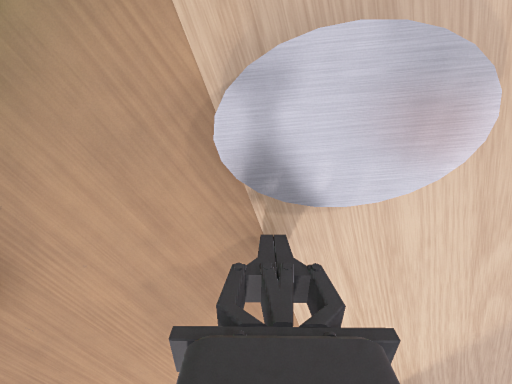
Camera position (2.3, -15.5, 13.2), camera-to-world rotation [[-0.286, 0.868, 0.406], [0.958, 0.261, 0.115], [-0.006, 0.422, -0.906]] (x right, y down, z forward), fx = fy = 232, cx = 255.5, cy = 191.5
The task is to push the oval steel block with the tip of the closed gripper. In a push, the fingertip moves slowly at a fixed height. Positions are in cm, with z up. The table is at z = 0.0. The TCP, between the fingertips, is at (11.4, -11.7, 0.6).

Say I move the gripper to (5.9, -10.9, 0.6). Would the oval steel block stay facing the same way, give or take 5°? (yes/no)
yes
